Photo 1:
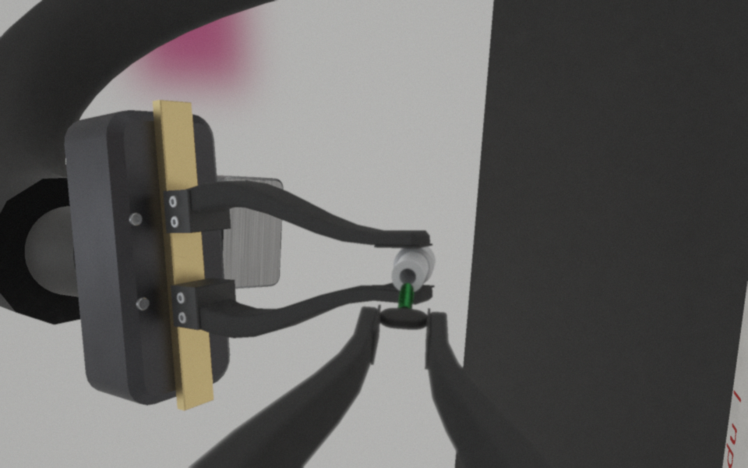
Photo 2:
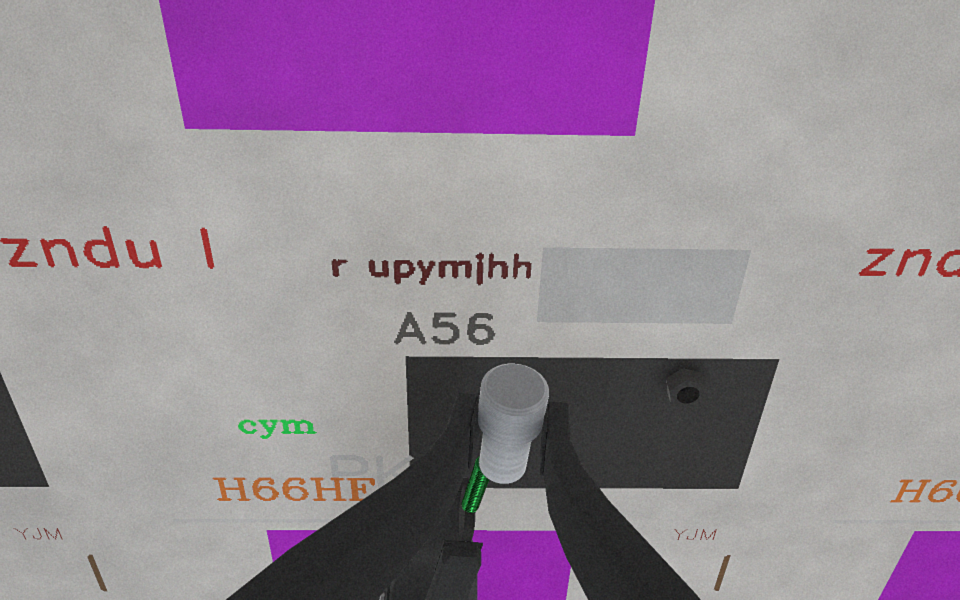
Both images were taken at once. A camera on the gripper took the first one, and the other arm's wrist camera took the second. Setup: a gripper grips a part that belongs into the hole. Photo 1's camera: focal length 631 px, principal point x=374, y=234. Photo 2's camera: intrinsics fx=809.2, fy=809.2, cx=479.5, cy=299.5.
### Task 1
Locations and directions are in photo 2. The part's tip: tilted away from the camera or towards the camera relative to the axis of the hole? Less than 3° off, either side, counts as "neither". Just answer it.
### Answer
Towards

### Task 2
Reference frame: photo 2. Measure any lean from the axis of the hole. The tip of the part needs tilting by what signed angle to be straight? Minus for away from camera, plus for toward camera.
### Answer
-4°

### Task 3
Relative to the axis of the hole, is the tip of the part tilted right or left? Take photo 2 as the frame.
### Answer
Right

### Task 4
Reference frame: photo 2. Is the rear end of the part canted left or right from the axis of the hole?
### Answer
Left
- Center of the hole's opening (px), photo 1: x=407, y=276
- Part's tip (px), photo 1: x=407, y=289
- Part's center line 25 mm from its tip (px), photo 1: x=403, y=323
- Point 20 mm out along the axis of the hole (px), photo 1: x=398, y=293
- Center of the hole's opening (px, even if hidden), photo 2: x=502, y=463
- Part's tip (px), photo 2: x=484, y=463
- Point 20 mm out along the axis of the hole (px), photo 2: x=493, y=517
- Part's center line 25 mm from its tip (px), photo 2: x=464, y=520
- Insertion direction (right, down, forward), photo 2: [0.08, -0.72, -0.69]
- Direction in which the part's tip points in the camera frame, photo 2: [0.17, -0.65, -0.74]
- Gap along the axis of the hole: 0.0 cm
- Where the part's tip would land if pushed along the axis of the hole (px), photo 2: x=485, y=462
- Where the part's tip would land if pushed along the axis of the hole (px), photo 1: x=407, y=288
